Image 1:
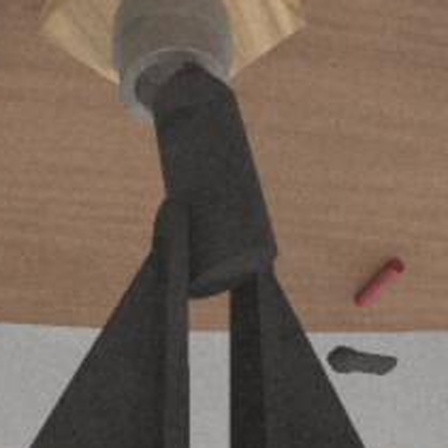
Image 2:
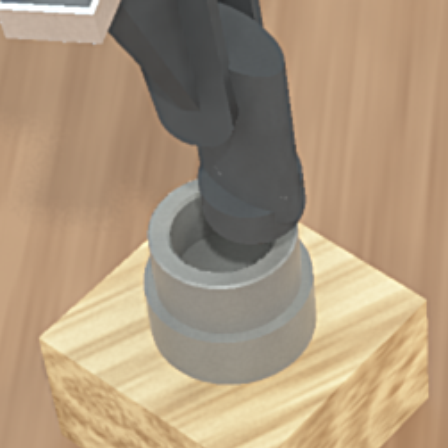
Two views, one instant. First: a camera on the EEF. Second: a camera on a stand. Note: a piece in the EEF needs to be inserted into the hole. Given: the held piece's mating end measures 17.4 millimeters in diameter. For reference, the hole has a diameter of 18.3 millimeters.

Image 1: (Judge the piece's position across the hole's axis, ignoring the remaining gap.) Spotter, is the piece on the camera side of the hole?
Yes
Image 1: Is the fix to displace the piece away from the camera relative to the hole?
Yes
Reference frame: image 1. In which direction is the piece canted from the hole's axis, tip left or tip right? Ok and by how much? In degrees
6 degrees left
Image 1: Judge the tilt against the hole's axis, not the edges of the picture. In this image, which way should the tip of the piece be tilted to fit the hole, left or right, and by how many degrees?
Right, 6 degrees
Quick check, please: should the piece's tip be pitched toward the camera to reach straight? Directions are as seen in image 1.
No
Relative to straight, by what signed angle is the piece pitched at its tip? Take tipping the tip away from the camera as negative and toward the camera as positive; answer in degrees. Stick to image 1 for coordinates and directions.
+2°
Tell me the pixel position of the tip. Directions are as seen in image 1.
(186,80)
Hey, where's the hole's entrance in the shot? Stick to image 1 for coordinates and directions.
(175,91)
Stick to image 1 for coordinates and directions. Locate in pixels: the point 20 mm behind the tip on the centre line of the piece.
(201,148)
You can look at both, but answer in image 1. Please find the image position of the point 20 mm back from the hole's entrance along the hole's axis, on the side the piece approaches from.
(178,156)
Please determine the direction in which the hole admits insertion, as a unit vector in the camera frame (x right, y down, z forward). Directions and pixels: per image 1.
[-0.07, -0.80, 0.60]
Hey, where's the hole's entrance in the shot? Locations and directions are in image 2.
(222,229)
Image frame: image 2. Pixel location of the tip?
(258,225)
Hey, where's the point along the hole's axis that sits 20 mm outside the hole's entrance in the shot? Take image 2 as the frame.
(212,148)
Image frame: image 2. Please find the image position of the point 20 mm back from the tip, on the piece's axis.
(246,154)
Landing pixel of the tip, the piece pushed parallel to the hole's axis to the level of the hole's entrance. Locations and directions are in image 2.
(259,237)
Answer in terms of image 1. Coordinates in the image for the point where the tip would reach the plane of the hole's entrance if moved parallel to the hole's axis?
(186,71)
